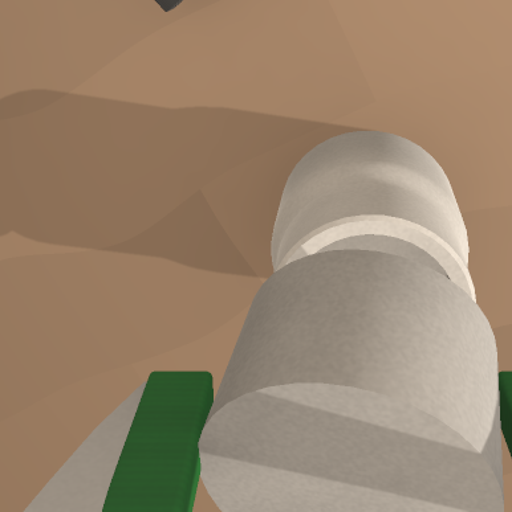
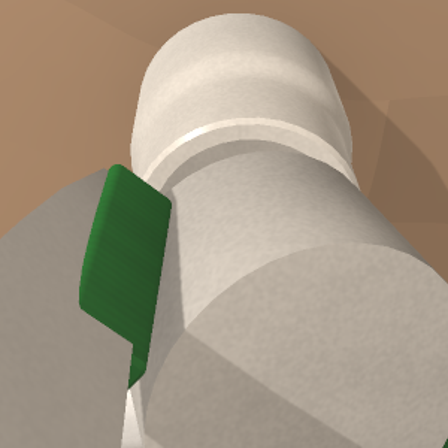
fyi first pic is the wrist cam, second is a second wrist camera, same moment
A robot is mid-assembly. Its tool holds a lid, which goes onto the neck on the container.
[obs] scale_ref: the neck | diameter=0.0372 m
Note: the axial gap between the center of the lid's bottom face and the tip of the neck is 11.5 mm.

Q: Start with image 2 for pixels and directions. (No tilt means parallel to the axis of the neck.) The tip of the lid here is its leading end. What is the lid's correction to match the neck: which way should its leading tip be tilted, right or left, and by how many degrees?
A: Right, 15 degrees
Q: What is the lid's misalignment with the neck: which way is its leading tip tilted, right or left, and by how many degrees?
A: Left, 15 degrees
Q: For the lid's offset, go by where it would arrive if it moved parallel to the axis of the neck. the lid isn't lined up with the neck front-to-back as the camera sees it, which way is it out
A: back, away from the camera
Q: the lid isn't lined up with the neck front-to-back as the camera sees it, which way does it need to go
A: forward, toward the camera
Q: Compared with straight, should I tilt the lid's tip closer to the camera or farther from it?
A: Closer to the camera.
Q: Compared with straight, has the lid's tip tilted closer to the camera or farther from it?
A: Farther from the camera.
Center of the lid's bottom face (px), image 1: (368, 346)
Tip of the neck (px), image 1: (371, 312)
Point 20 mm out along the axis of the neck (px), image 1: (374, 385)
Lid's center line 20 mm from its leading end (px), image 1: (349, 458)
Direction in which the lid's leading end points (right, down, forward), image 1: [0.19, -0.47, 0.86]
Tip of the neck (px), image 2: (248, 225)
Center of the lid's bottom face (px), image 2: (252, 279)
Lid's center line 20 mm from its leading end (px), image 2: (302, 373)
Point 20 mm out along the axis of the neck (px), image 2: (256, 313)
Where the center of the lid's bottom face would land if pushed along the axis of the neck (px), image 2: (248, 231)
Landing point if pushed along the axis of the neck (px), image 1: (367, 307)
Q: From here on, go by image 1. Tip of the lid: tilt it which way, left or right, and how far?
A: 9° to the left
